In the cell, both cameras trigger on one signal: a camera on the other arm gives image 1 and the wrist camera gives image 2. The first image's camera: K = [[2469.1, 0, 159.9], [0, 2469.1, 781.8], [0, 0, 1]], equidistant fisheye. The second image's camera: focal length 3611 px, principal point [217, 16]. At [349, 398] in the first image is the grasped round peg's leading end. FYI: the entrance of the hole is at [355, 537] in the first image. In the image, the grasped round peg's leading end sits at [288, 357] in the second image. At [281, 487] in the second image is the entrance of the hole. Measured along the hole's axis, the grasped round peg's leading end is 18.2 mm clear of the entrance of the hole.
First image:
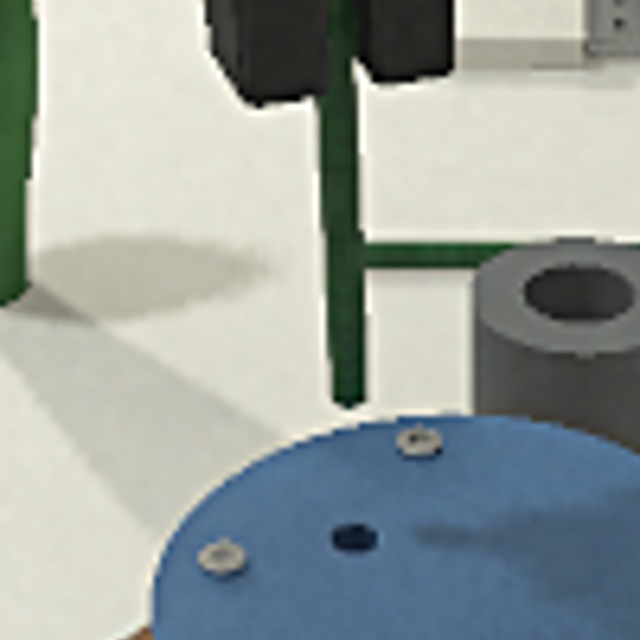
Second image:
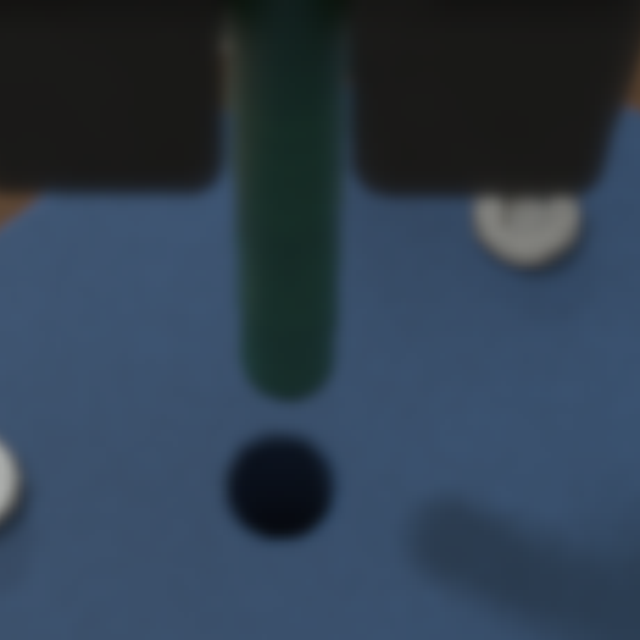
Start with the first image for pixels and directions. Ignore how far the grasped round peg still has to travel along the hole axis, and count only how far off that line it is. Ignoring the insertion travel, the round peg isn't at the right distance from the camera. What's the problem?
It's too far from the camera.

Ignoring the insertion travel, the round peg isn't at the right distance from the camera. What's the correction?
Bring it closer to the camera.

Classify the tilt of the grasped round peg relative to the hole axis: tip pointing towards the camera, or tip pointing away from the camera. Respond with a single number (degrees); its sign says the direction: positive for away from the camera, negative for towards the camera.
0

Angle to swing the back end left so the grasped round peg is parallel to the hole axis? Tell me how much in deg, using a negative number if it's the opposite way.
0
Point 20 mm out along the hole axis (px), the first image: [349, 391]
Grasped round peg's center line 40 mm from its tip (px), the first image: [334, 71]
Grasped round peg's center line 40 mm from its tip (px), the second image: [288, 24]
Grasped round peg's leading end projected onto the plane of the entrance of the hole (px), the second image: [287, 463]
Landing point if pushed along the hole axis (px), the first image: [354, 530]

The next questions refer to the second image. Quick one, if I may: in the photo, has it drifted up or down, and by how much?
Up, 1.2 mm
